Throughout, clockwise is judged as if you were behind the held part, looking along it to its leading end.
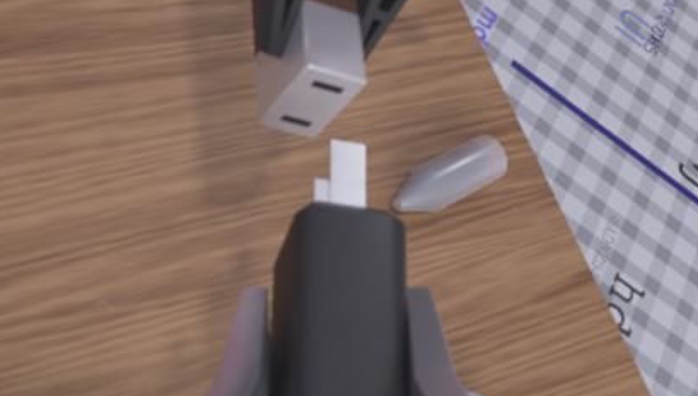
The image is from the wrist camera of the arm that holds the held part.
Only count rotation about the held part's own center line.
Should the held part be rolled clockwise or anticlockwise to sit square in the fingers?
Anticlockwise
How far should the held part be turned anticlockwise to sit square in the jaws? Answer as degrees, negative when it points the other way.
14
